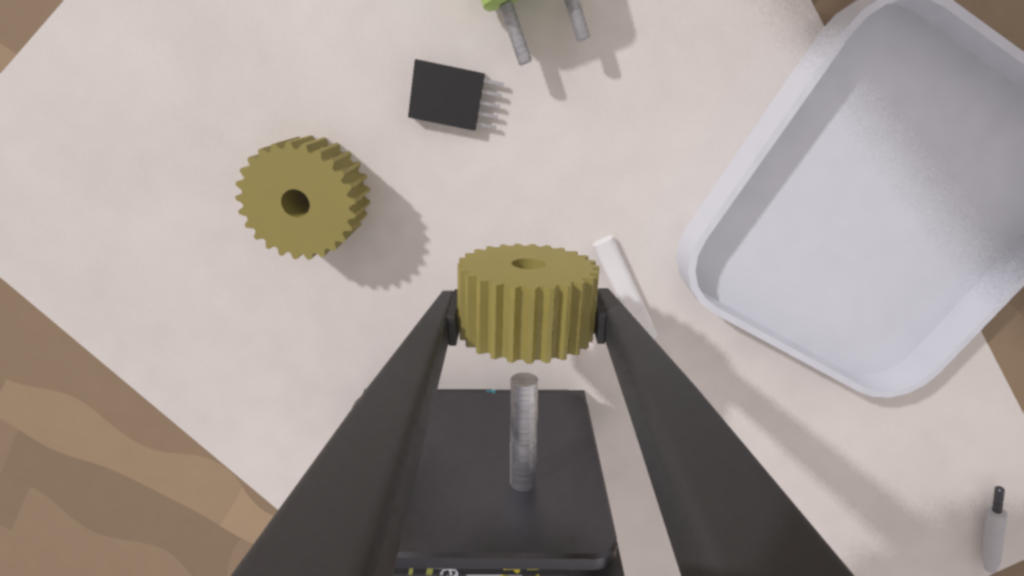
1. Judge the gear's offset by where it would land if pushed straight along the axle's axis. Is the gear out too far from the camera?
Yes
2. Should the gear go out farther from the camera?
No
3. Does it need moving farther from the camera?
No.
